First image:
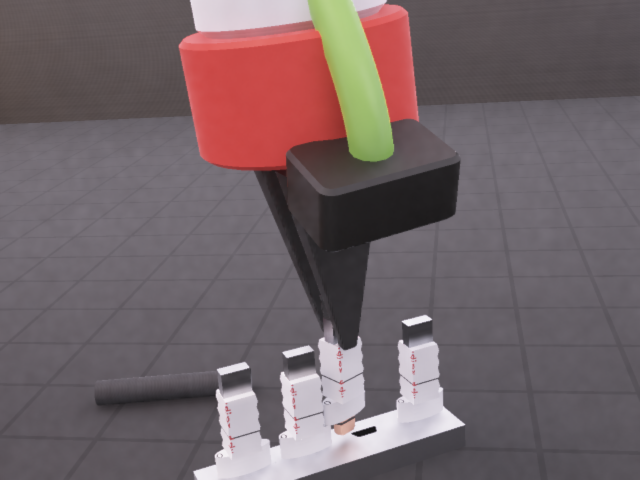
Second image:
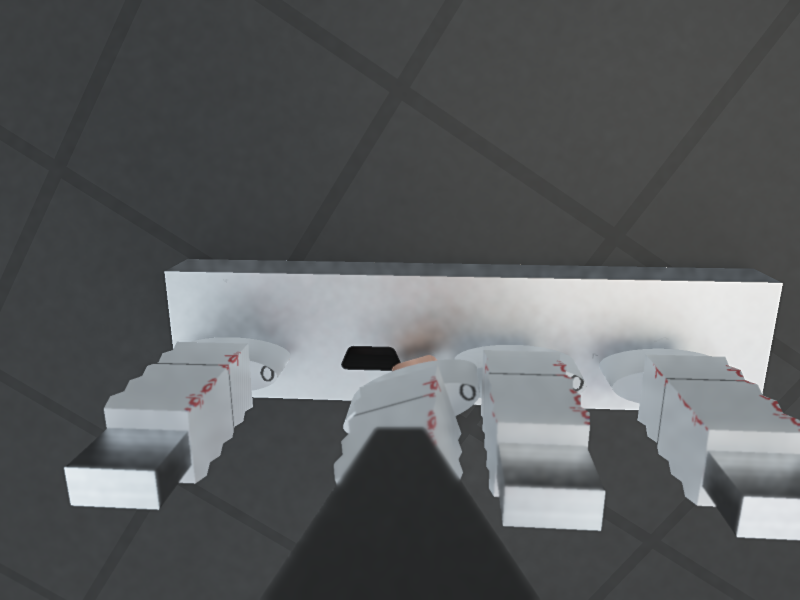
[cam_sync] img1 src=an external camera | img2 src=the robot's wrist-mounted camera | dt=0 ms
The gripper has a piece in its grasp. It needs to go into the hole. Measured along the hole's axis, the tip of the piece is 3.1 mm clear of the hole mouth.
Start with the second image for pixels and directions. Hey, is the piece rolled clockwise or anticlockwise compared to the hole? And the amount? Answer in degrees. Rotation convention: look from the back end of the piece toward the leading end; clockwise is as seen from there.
anticlockwise, 19°
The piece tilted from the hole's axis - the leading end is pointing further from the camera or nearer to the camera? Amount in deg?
0°
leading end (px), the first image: (346, 431)
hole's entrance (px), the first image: (365, 431)
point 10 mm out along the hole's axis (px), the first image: (364, 411)
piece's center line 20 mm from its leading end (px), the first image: (343, 389)
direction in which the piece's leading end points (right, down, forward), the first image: [0.07, 0.95, 0.32]
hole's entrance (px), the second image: (371, 358)
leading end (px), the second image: (416, 366)
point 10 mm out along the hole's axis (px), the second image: (364, 379)
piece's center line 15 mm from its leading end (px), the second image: (411, 402)
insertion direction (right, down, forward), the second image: [0.08, -0.28, 0.96]
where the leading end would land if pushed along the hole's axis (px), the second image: (416, 360)
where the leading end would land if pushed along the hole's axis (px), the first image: (346, 437)
